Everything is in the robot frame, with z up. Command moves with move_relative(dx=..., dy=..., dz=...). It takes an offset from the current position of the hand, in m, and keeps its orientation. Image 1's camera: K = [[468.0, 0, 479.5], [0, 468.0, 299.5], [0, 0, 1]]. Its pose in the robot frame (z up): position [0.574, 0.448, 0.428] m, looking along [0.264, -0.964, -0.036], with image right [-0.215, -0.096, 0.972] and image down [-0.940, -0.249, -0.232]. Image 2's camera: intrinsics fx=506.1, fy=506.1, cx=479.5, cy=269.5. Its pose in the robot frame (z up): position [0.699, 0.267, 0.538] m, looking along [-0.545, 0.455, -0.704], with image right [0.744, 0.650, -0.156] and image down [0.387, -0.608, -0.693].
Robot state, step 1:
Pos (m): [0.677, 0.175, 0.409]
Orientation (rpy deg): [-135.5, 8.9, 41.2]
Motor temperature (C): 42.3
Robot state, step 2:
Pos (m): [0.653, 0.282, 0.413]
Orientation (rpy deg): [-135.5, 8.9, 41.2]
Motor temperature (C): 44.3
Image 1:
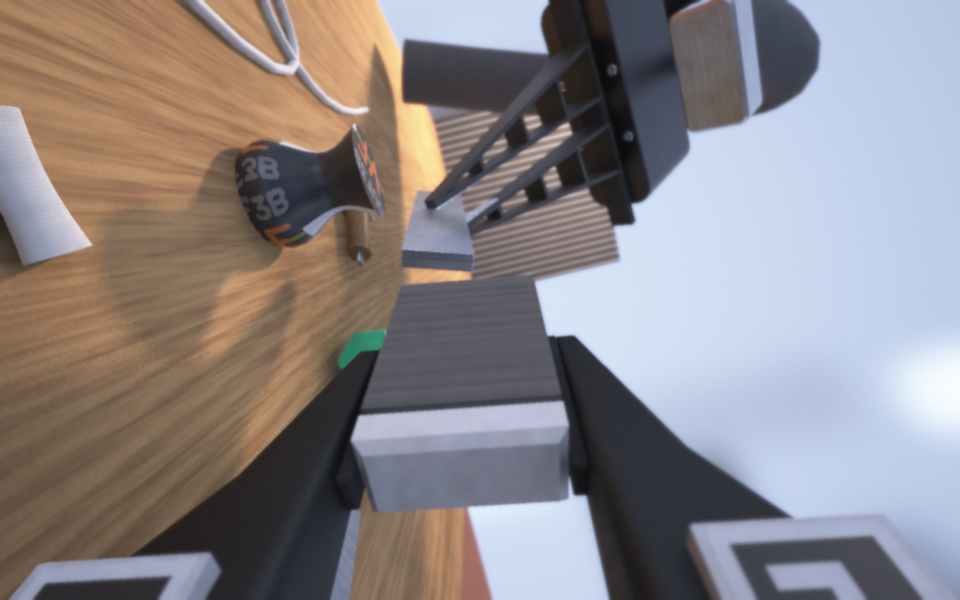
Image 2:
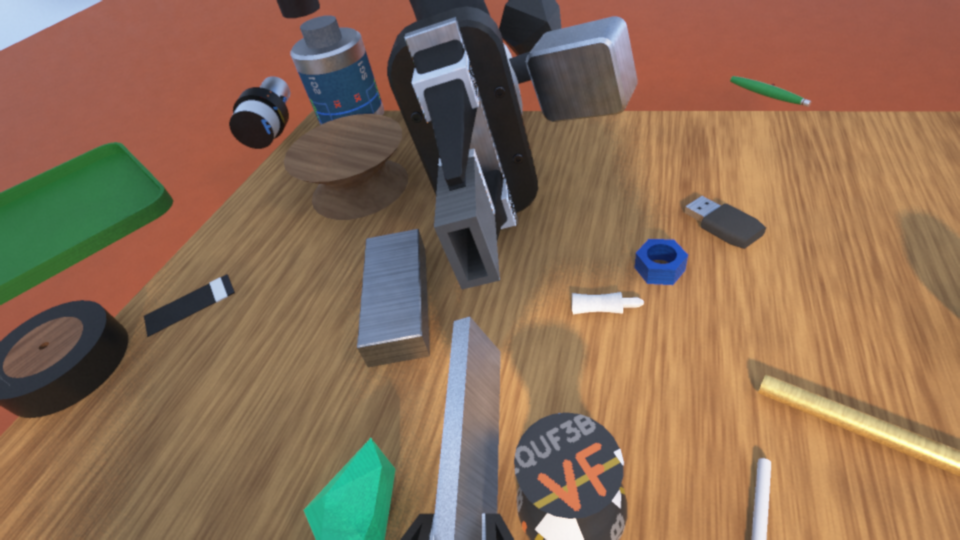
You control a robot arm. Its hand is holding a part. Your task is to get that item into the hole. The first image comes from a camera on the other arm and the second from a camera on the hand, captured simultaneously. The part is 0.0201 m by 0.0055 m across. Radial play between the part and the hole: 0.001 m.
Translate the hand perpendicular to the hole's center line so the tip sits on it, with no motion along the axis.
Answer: move_relative(dx=-0.001, dy=0.000, dz=0.010)

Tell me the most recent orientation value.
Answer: [-135.5, 8.9, 41.2]

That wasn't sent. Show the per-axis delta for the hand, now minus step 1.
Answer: [-0.024, 0.107, 0.004]
